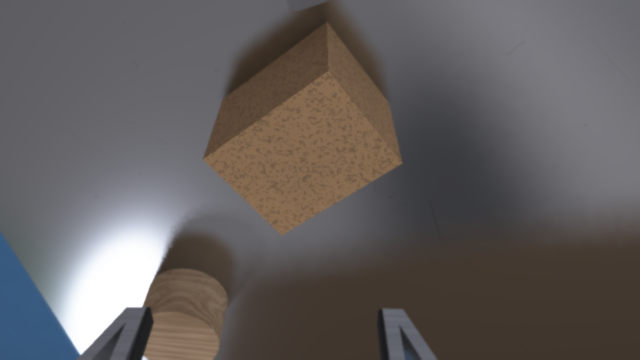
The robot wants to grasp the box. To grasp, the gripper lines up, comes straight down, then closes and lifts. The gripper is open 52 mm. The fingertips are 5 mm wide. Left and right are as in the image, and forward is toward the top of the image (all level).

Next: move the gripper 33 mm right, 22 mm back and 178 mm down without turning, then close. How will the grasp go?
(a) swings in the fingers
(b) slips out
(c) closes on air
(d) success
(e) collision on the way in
e

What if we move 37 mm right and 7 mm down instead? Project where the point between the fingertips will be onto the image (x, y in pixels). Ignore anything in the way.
(419, 293)

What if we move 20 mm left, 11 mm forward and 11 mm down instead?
(182, 247)

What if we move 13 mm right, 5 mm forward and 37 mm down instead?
(320, 202)

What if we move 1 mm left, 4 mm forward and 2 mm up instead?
(258, 311)

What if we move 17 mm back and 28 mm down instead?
(276, 280)

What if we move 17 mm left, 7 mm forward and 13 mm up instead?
(177, 339)
